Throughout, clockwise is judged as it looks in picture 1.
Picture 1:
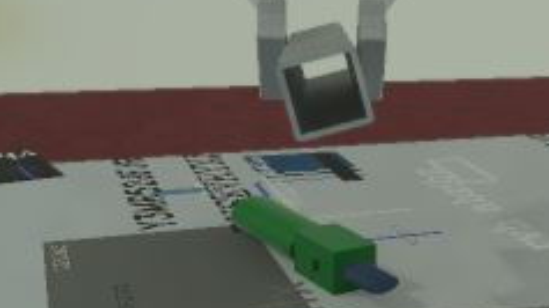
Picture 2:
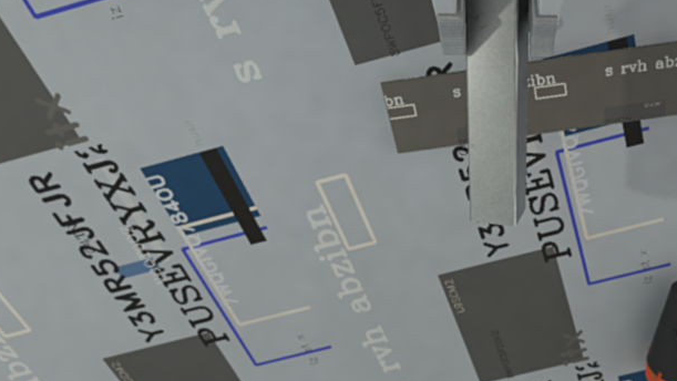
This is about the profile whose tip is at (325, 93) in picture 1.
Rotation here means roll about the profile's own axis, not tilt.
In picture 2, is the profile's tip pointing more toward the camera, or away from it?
away

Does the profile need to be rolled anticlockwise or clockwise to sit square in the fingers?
clockwise

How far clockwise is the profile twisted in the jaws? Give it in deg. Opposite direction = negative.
-16
